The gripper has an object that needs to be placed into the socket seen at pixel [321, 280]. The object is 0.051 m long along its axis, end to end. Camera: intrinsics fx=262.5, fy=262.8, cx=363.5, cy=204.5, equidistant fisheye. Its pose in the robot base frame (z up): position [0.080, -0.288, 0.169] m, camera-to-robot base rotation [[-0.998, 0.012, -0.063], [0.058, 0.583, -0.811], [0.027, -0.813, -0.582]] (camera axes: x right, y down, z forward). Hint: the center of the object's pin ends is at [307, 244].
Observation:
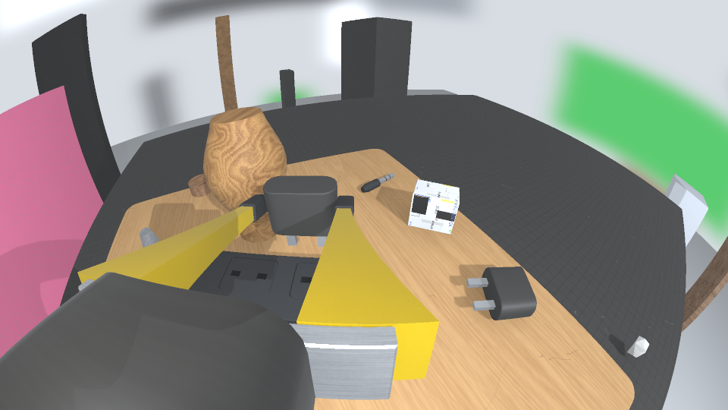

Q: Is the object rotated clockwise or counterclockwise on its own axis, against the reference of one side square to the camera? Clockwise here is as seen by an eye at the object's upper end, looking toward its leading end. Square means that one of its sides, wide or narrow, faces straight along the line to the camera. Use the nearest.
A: Clockwise
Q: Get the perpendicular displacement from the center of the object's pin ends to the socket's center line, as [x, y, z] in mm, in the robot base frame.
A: [-9.7, 20.4, 0.0]
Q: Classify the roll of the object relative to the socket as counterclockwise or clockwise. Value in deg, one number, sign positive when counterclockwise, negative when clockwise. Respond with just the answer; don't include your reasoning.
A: 0.8
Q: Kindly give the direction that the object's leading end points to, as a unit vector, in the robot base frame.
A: [0.00, 0.00, -1.00]
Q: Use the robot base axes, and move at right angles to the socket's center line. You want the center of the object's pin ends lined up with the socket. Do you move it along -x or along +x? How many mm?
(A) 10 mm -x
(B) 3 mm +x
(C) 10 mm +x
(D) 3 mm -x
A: A
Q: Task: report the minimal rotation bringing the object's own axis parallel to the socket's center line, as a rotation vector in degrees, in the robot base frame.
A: [0, 0, 0]
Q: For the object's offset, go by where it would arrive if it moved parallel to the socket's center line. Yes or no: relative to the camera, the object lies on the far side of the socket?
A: Yes
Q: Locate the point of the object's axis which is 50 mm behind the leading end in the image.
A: [299, 185]
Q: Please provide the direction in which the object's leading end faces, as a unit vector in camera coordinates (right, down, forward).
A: [-0.03, 0.81, 0.58]
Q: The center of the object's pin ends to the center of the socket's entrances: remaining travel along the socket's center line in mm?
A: 16 mm
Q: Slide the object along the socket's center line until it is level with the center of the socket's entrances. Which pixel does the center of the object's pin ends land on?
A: [310, 259]
